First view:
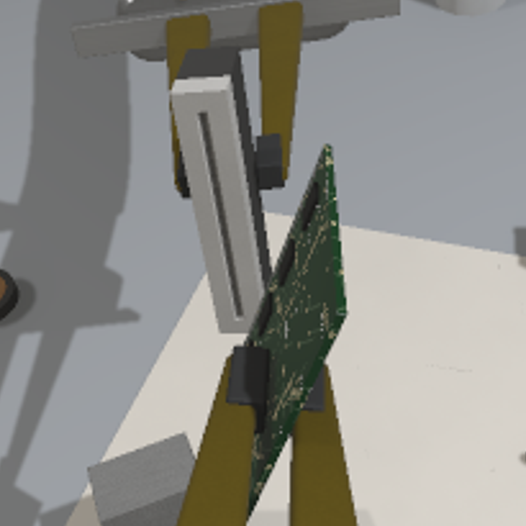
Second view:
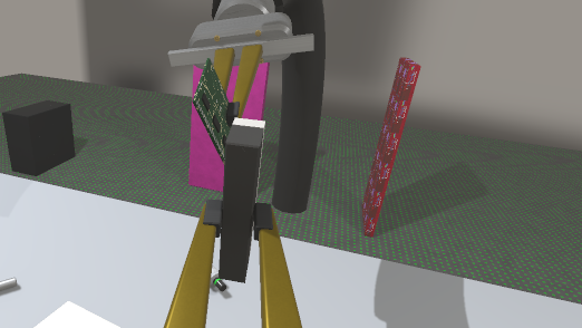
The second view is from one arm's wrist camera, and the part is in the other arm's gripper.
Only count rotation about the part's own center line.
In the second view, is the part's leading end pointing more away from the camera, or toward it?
Toward
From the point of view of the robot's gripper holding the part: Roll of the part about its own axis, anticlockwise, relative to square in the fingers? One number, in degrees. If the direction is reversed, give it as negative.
-14
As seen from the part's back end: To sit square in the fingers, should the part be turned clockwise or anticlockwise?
Anticlockwise
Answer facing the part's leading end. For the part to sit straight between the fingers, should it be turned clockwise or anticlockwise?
Clockwise
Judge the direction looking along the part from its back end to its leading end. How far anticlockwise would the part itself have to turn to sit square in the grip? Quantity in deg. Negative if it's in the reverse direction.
+14
